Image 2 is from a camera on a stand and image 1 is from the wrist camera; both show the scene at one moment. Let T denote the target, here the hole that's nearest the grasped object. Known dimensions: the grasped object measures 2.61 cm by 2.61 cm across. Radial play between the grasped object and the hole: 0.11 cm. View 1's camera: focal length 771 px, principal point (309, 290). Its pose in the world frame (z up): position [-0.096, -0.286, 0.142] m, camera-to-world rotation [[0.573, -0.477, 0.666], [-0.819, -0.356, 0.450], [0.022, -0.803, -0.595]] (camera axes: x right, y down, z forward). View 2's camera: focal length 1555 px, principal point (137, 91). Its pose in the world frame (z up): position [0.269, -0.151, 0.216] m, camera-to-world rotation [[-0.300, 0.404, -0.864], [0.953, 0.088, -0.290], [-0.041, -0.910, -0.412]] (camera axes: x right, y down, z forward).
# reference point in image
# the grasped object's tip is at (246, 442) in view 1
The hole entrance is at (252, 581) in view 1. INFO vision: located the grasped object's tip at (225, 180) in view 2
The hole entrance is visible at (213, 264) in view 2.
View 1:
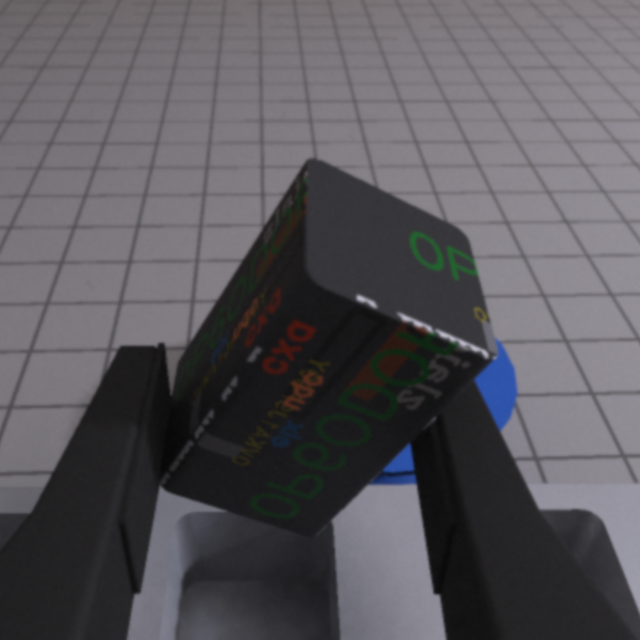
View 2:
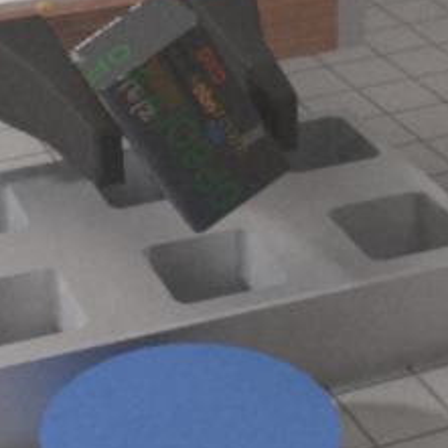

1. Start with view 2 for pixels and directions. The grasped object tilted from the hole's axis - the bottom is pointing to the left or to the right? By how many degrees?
right, 27 deg
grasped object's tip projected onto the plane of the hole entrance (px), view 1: (250, 544)
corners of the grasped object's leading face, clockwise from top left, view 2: (160, 191), (251, 126), (294, 168), (197, 237)
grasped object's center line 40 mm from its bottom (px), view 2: (137, 45)

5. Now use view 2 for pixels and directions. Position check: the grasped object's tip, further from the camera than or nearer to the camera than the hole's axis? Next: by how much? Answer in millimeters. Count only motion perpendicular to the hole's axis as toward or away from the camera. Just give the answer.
nearer, 6 mm

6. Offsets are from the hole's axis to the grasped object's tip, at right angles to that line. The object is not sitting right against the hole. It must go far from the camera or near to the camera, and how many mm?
Far from the camera, by 6 mm.

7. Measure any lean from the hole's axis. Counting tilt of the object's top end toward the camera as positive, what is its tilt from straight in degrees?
7°

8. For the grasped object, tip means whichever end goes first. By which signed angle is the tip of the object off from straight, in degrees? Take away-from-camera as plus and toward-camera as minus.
+7°
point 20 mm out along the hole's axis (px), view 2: (212, 190)
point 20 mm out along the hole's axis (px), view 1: (249, 504)
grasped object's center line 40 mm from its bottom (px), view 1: (388, 264)
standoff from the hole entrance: 26 mm
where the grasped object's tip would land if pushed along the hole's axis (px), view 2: (227, 278)
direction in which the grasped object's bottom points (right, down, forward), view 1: [-0.49, 0.67, 0.56]
